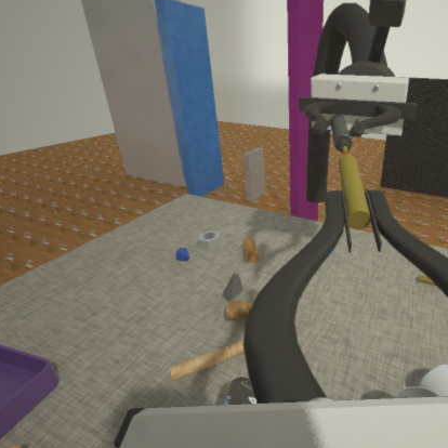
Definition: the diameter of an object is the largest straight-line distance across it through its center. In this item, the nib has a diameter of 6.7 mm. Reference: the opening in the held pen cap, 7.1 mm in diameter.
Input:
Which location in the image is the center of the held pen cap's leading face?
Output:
(347, 162)

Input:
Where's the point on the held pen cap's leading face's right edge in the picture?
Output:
(356, 160)

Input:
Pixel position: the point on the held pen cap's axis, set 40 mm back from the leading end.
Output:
(356, 207)

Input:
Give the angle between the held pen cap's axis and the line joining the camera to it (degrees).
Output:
29°

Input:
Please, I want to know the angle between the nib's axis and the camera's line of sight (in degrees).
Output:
21°

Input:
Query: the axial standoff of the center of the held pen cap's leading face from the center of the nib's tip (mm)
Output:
14.3 mm

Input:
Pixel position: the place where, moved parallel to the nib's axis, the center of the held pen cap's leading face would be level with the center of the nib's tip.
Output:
(344, 153)

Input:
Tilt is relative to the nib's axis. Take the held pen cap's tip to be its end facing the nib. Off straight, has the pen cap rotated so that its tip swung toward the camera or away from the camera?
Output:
Toward the camera

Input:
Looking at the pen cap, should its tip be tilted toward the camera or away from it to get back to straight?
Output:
away

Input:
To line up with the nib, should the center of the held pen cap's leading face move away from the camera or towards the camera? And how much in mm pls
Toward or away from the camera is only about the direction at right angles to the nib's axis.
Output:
towards, 0.7 mm
